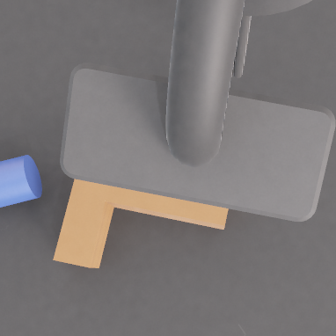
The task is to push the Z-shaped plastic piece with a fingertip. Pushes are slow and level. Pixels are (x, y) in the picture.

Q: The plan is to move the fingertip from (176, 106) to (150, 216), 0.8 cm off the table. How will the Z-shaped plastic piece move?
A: It slides along with almost no turn.
